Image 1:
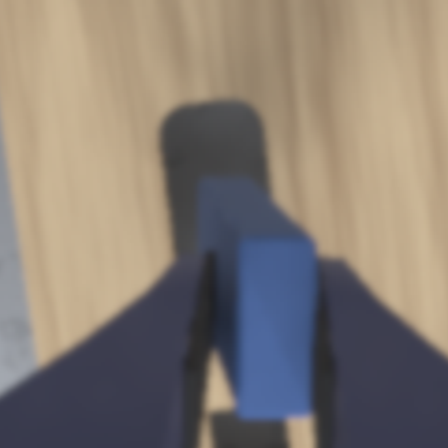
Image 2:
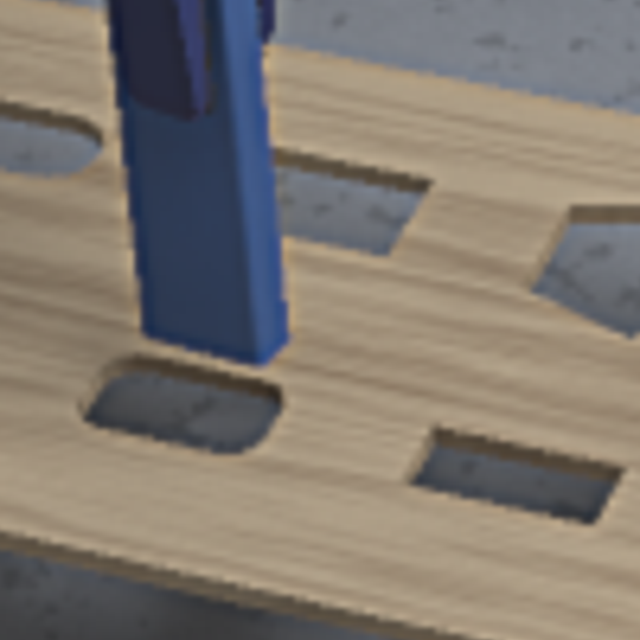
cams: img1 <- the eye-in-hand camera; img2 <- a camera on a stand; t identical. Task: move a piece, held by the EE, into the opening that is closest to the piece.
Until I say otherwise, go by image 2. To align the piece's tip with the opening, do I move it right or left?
left
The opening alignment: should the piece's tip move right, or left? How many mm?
left, 4 mm
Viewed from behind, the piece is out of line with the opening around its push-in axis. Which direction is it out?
Clockwise
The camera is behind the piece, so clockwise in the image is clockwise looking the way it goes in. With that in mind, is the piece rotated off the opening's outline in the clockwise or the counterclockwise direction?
It's rotated off in the clockwise direction.
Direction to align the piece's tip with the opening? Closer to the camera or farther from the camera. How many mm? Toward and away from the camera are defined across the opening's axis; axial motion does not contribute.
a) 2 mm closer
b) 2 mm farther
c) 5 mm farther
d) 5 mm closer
b
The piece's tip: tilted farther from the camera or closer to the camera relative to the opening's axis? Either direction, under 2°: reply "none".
closer
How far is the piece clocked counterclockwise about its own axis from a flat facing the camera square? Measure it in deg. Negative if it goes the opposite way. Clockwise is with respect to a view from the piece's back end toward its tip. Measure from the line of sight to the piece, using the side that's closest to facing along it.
-35
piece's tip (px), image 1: [224, 243]
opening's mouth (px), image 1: [218, 190]
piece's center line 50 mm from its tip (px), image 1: [272, 320]
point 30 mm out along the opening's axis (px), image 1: [208, 240]
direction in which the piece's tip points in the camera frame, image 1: [-0.05, -0.13, 0.99]
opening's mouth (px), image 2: [181, 403]
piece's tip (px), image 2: [216, 341]
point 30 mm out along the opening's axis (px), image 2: [155, 168]
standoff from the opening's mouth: 9 mm
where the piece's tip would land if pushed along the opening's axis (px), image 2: [223, 409]
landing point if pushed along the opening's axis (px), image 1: [227, 228]
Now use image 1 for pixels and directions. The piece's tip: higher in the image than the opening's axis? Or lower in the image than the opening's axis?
lower
